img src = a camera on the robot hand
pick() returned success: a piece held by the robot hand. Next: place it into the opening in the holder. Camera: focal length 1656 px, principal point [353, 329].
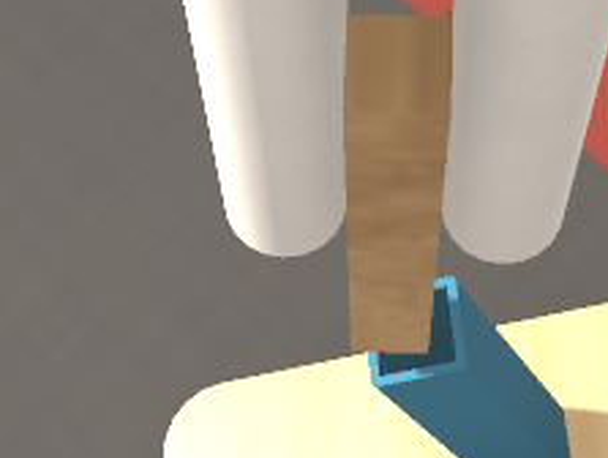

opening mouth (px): [413, 331]
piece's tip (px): [390, 316]
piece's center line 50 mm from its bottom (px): [396, 121]
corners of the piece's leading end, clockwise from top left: [354, 280], [429, 282], [428, 353], [351, 351]
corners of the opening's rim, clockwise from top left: [371, 302], [446, 286], [456, 361], [379, 376]
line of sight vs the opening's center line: 25 degrees
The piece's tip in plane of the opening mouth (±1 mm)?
no
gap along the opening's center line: 6 mm
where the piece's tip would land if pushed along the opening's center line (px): [406, 332]
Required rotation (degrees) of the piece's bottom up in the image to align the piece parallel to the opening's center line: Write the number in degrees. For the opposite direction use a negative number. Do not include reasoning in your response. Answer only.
1
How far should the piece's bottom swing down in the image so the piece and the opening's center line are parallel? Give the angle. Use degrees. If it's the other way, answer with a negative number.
-1
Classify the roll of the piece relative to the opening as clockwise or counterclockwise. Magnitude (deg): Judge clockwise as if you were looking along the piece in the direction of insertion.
clockwise, 8 degrees
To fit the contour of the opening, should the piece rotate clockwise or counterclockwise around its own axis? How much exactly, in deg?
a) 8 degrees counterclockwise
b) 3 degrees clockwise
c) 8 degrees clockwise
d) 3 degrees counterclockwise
a
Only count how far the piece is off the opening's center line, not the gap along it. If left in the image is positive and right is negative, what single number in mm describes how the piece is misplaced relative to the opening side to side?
+1 mm
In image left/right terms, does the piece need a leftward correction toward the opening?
No
